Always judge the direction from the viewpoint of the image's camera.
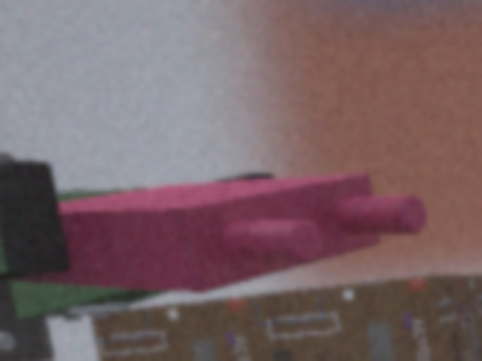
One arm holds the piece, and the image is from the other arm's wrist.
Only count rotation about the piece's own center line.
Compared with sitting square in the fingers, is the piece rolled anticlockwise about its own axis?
yes
